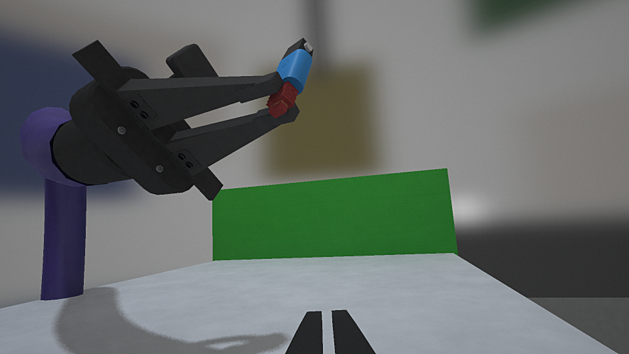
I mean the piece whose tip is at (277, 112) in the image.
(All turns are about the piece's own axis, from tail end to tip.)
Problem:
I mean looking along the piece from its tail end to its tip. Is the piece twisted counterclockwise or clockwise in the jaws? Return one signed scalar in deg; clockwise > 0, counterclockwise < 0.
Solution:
12
